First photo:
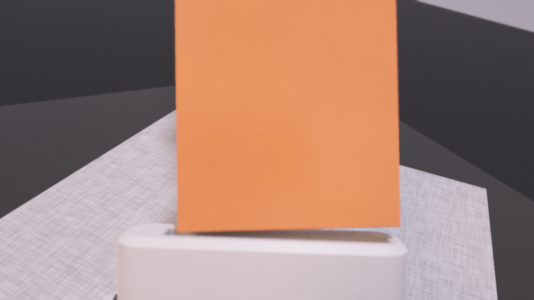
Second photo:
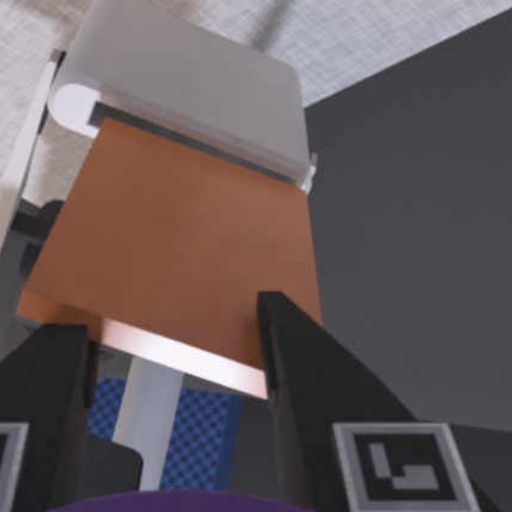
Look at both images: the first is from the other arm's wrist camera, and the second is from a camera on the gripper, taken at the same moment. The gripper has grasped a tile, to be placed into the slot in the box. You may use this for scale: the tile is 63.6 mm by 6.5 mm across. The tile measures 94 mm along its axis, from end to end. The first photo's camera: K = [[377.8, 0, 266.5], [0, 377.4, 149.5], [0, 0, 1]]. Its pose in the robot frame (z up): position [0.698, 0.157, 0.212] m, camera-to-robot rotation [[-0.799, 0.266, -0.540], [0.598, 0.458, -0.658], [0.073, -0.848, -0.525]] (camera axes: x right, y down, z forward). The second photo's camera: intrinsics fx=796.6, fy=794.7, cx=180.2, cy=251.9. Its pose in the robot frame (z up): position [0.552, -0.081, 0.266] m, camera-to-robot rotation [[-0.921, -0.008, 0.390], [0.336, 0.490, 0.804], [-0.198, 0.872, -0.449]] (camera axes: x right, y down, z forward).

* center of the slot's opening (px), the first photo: (277, 234)
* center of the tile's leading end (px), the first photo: (289, 227)
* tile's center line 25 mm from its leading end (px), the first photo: (288, 142)
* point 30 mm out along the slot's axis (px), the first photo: (281, 132)
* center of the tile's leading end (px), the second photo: (203, 163)
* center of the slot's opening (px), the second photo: (194, 152)
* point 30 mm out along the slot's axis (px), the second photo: (187, 206)
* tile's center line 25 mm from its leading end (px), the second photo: (197, 199)
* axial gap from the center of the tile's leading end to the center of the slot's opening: 2.4 mm
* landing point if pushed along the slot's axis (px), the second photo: (203, 159)
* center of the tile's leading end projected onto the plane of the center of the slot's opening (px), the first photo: (288, 235)
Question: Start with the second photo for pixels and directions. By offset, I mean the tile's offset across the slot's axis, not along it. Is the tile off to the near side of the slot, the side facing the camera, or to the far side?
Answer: far
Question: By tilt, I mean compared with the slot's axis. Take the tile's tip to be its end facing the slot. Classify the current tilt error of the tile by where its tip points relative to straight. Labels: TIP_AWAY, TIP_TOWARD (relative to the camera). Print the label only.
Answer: TIP_AWAY
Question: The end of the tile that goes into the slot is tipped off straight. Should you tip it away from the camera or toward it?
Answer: toward
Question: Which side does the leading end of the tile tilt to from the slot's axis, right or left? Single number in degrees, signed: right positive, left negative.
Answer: 1
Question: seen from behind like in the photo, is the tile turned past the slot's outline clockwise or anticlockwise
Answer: anticlockwise
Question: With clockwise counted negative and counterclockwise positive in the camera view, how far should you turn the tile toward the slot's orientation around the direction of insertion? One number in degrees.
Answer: -3°
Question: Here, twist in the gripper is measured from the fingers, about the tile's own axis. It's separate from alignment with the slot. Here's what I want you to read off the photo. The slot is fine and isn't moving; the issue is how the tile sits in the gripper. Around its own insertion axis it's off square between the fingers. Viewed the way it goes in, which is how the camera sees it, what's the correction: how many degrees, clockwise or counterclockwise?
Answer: 20 degrees counterclockwise
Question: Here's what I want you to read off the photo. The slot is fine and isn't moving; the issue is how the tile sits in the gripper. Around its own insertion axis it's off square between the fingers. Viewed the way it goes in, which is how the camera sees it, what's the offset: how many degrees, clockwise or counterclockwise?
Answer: 20 degrees clockwise
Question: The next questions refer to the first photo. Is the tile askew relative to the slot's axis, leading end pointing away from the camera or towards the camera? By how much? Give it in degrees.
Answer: 5 degrees towards
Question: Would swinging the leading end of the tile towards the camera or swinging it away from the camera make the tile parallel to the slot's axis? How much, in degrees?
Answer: 5 degrees away
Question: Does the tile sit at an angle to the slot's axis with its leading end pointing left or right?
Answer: right
